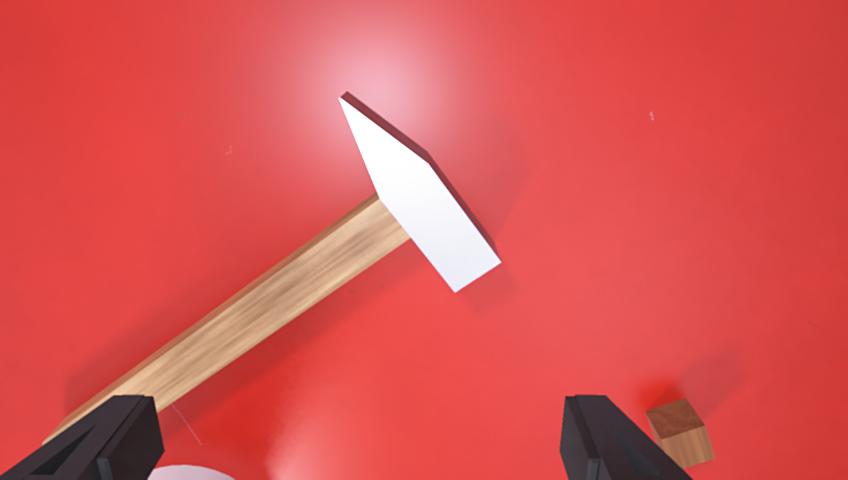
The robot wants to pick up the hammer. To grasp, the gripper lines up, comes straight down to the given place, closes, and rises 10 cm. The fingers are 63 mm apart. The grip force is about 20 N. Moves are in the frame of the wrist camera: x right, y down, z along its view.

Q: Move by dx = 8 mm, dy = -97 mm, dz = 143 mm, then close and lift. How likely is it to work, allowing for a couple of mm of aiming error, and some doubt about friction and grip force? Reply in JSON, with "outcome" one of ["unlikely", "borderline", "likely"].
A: {"outcome": "unlikely"}

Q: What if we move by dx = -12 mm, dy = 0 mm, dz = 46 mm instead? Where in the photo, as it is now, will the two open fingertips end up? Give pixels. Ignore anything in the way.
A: (200, 360) and (463, 359)

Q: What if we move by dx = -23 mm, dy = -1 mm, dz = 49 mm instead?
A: (159, 354) and (418, 354)

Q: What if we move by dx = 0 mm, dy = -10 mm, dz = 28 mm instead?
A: (224, 331) and (528, 331)
